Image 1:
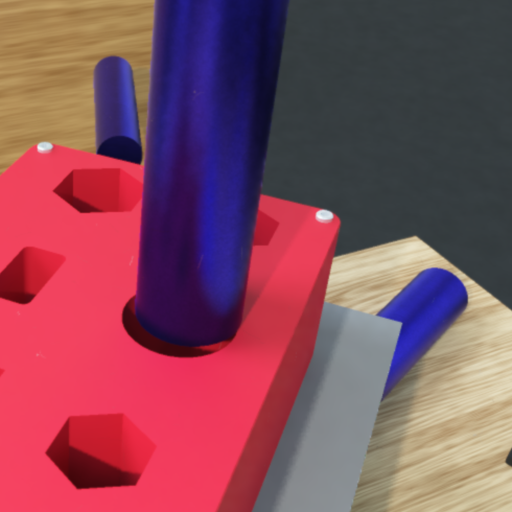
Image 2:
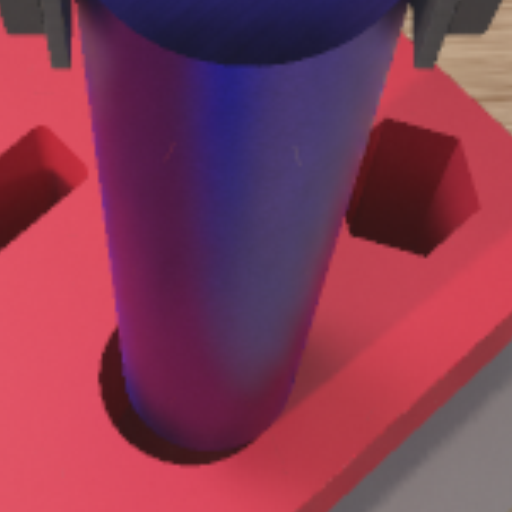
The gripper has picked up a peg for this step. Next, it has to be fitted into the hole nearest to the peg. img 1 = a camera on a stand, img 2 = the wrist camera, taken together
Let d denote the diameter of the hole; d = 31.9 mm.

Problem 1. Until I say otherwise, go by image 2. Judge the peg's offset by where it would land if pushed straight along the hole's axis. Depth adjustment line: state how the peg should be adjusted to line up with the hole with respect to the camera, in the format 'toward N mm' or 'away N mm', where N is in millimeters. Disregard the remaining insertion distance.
toward 1 mm

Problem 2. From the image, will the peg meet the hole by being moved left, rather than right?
Yes

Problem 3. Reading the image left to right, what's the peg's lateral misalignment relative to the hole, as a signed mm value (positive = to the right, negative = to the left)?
+3 mm

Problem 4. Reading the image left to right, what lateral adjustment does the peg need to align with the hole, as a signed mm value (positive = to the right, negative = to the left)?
-3 mm
